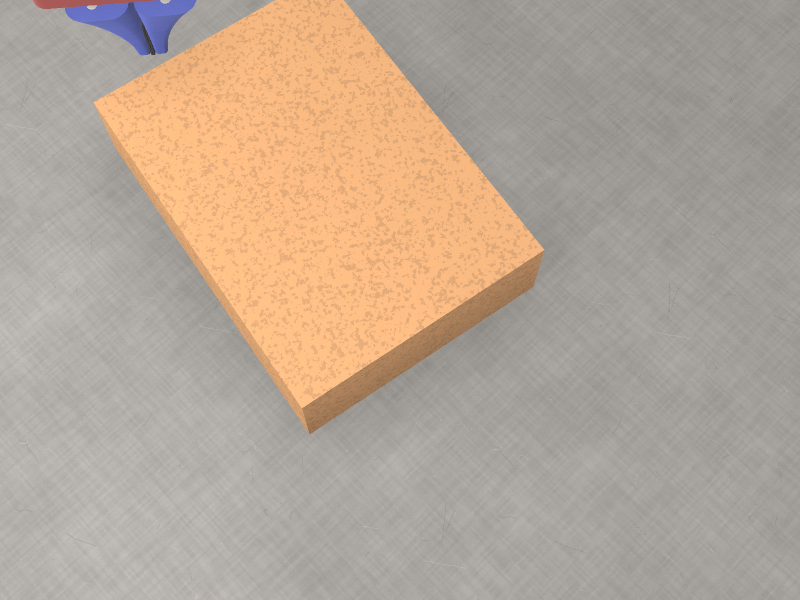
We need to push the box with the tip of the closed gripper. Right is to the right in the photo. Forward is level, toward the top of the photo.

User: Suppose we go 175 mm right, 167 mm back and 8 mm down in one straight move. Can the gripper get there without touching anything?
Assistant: No.
